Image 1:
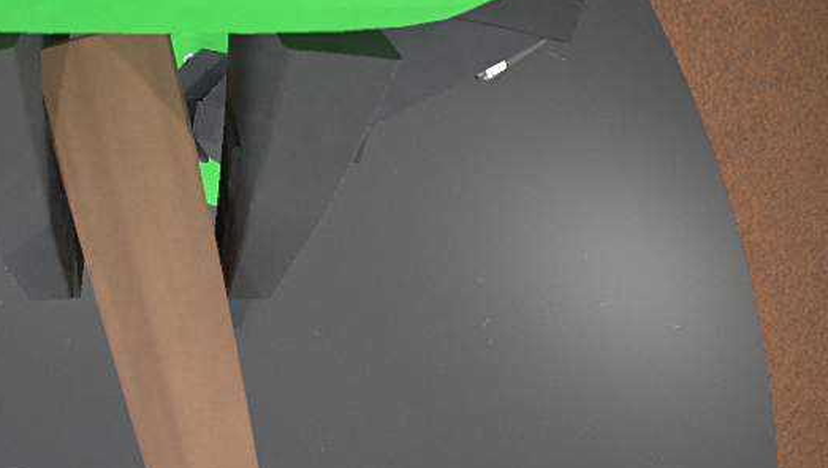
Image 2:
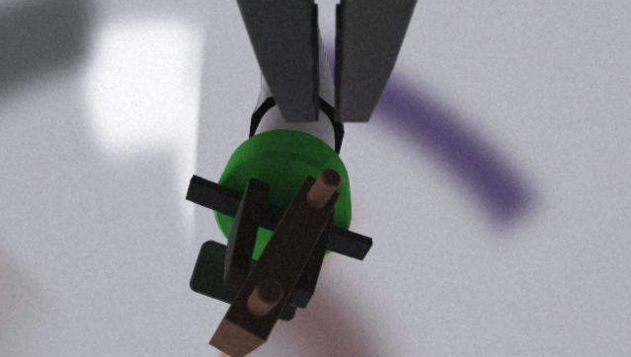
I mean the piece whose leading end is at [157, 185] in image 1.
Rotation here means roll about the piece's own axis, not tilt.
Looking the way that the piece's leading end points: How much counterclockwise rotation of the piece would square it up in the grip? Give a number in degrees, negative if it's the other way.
-13
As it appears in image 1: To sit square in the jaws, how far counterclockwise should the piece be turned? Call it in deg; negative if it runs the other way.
-13
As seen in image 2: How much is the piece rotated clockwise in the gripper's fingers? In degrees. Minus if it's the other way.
13
